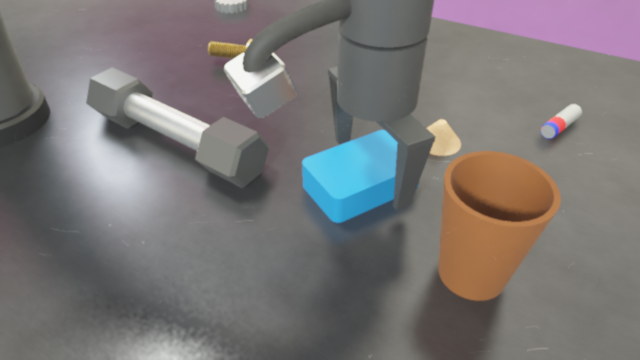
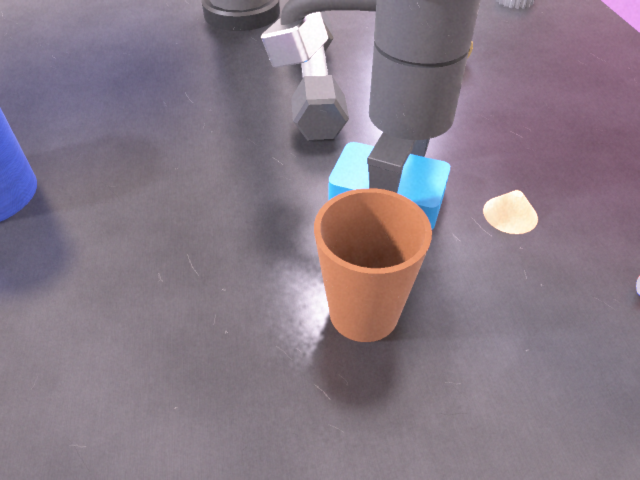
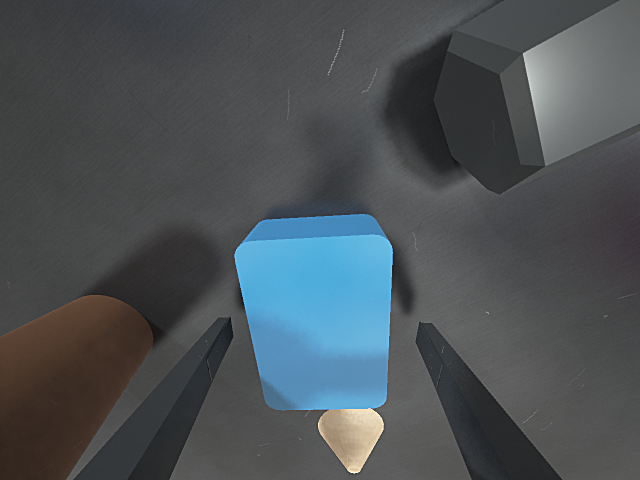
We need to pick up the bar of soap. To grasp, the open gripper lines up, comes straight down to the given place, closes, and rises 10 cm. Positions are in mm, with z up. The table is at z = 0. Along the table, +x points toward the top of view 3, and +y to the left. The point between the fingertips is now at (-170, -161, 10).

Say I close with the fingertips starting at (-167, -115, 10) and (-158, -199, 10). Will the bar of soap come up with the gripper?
Yes.
